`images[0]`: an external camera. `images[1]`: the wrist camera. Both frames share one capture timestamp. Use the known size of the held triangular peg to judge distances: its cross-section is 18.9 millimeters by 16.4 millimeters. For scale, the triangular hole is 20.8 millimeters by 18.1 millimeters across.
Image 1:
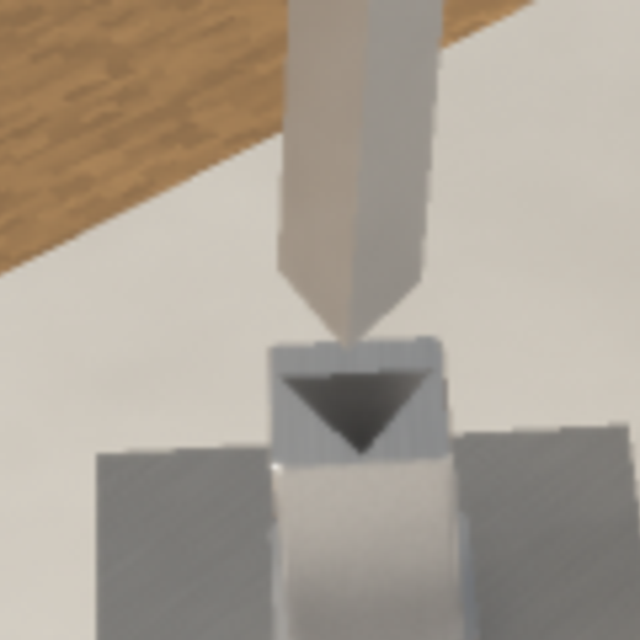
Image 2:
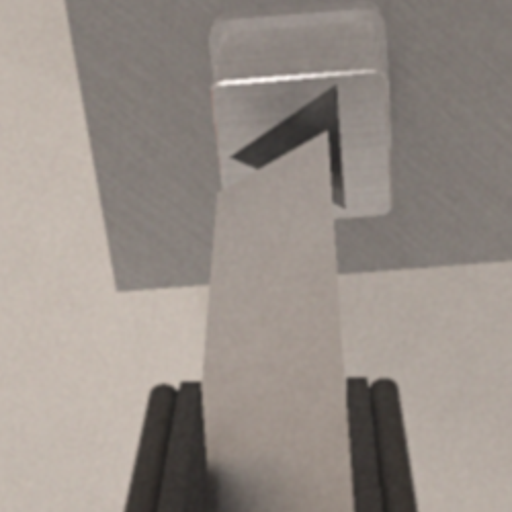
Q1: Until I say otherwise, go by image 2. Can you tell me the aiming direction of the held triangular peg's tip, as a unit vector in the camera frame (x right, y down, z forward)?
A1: [-0.03, -0.61, 0.79]
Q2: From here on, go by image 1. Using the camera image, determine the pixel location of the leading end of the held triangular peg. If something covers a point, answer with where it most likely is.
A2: [348, 303]
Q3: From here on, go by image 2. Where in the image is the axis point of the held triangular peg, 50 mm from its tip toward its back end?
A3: [294, 393]
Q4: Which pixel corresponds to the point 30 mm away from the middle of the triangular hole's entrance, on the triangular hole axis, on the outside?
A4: [305, 223]
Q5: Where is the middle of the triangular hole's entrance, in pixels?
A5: [303, 151]
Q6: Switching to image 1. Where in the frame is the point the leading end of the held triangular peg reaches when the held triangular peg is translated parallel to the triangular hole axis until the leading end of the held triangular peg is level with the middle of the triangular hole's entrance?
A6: [357, 410]
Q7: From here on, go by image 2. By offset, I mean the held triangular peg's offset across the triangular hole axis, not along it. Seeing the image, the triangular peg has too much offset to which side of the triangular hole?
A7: The left
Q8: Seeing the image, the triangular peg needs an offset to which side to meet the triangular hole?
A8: The right
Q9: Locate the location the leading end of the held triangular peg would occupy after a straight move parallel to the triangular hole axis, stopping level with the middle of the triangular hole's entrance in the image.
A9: [291, 151]
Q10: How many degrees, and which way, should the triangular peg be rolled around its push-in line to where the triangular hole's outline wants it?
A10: 3° counterclockwise.
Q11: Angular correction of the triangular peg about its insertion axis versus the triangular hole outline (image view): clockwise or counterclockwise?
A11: counterclockwise
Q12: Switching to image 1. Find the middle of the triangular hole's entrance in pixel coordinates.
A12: [358, 400]
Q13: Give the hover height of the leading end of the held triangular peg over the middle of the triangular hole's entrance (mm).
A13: 17.0 mm
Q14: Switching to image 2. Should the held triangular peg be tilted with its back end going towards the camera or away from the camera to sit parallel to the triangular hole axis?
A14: Towards
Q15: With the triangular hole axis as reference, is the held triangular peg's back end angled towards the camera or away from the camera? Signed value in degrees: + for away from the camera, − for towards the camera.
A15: 7
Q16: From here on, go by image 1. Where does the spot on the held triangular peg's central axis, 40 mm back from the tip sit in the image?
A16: [365, 29]
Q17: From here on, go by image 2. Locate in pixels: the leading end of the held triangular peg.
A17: [291, 189]
